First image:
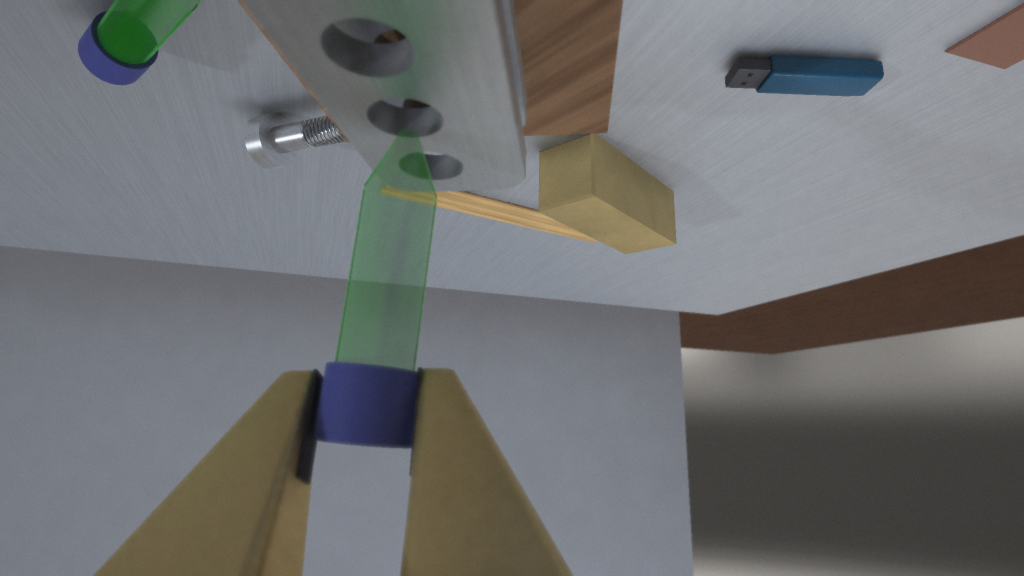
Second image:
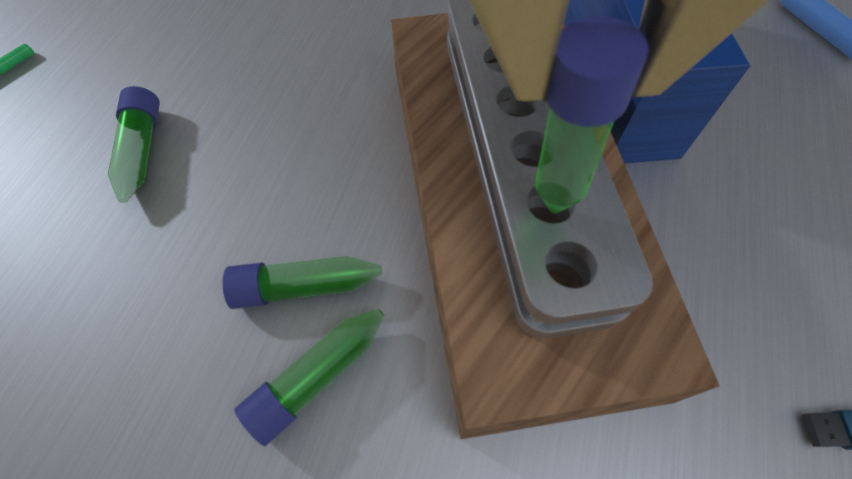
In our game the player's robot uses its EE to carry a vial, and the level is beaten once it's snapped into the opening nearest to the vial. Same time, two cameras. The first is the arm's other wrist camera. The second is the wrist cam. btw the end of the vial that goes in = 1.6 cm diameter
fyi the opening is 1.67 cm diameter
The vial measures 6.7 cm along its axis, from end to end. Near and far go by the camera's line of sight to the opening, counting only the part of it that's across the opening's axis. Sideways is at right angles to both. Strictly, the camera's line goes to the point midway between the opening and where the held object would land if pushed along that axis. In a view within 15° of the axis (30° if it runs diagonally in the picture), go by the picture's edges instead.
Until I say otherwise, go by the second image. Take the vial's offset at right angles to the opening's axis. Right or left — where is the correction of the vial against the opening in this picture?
Left
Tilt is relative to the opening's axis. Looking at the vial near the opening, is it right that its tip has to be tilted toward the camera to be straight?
Yes
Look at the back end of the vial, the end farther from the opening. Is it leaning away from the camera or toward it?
Toward it
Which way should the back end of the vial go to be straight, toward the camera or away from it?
Away from the camera, by 2°.
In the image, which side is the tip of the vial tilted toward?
Right
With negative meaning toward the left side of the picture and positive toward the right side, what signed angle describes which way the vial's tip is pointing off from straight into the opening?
+4°
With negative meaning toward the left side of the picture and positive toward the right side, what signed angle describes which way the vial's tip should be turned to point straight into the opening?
-4°
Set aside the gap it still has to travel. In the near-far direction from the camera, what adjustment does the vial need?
Move it farther from the camera.
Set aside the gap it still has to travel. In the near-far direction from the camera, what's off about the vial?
It's too near the camera.
